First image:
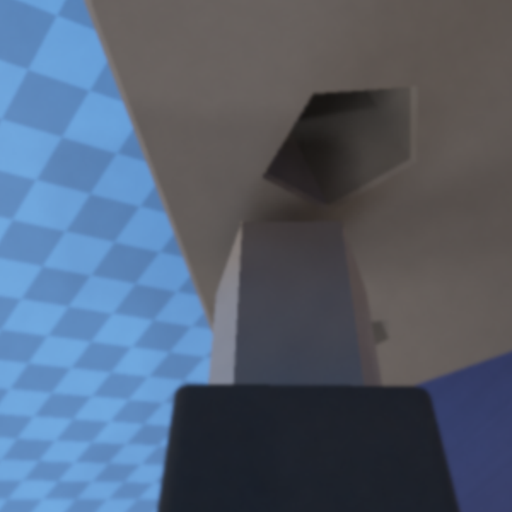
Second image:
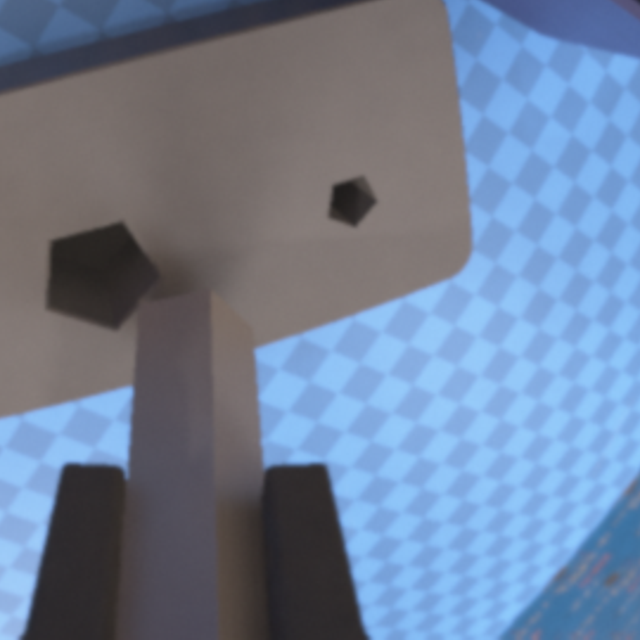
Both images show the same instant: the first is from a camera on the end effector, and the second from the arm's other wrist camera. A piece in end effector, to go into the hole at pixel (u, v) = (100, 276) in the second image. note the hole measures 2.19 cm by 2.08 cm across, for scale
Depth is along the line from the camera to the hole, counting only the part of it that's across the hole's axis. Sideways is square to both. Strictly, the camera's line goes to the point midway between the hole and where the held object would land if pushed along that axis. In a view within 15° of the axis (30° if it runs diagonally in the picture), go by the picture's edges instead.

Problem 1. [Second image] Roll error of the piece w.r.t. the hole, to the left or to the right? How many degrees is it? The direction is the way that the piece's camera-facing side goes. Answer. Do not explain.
left, 8.3°
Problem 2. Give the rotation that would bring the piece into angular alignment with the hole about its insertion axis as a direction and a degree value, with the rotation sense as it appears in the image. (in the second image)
clockwise 8.3 deg
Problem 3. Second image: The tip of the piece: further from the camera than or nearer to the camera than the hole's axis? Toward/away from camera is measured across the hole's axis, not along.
further
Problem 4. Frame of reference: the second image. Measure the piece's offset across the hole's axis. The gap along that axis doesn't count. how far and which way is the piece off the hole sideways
13 mm right
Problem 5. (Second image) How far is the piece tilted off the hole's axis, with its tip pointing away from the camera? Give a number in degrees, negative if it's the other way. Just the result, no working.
-14.4
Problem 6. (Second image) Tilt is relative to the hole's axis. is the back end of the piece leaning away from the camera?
yes
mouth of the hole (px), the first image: [347, 148]
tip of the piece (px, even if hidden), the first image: [291, 271]
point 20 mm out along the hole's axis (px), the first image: [411, 261]
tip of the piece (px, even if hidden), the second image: [191, 326]
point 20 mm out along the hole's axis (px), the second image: [112, 329]
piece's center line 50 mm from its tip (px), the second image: [190, 577]
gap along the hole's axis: 6 mm
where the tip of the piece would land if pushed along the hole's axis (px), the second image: [184, 310]
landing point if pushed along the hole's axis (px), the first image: [277, 237]
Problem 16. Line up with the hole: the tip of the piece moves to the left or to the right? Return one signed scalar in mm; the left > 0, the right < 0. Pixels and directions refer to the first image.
-14
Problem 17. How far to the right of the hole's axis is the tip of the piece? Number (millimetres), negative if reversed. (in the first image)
-14
